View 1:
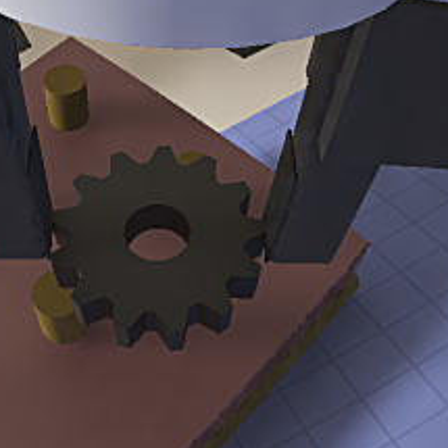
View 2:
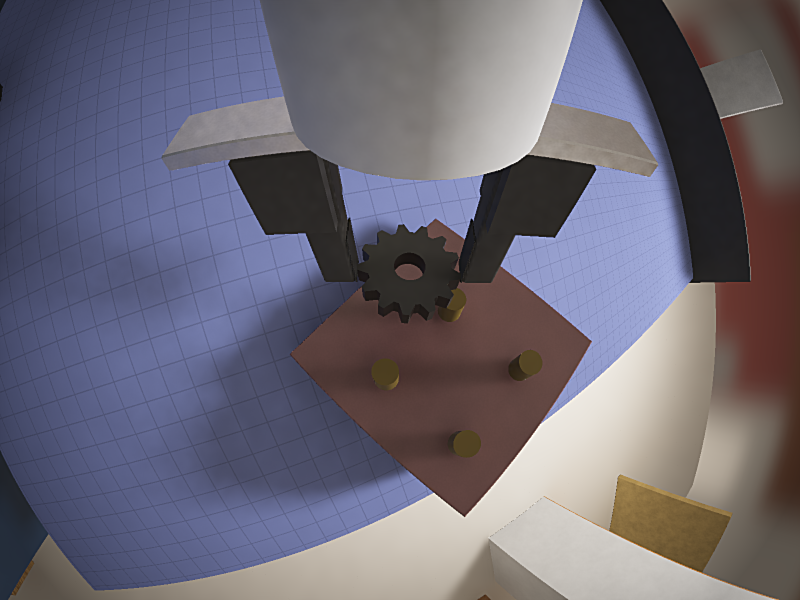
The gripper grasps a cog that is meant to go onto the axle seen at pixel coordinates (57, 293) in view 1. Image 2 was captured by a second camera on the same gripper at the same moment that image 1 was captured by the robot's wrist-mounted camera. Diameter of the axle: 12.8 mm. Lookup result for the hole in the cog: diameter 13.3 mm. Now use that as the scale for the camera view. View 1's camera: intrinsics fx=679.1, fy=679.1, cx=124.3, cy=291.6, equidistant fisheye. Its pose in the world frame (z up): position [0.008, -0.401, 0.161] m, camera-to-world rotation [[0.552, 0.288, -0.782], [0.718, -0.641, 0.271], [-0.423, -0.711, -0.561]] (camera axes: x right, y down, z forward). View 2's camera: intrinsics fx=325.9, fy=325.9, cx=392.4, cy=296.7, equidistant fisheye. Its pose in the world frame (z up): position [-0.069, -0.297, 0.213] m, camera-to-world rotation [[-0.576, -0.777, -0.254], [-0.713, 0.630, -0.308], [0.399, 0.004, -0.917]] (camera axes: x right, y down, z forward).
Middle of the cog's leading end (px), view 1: (158, 255)
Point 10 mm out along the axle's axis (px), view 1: (52, 273)
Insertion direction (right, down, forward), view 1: [0.02, 0.45, 0.89]
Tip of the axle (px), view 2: (454, 298)
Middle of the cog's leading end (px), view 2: (408, 276)
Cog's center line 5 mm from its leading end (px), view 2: (409, 271)
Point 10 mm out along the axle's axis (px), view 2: (457, 290)
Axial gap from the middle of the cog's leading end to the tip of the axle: 20.8 mm
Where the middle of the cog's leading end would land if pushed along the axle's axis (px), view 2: (406, 296)
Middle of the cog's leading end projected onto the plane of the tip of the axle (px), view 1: (156, 298)

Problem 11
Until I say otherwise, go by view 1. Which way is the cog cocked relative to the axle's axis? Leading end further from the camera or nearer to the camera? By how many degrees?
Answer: 0 deg

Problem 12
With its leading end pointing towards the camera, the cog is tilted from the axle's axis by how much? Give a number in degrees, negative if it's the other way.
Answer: 0

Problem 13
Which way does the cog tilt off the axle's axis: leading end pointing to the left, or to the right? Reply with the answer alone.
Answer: Right

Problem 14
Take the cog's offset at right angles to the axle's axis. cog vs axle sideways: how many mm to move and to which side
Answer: 23.5 mm, left

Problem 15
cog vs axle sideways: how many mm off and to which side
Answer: 23.5 mm, right

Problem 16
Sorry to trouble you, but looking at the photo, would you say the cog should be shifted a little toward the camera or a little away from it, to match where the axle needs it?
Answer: away

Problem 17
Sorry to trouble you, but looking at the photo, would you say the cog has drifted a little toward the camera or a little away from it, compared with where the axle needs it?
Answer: toward
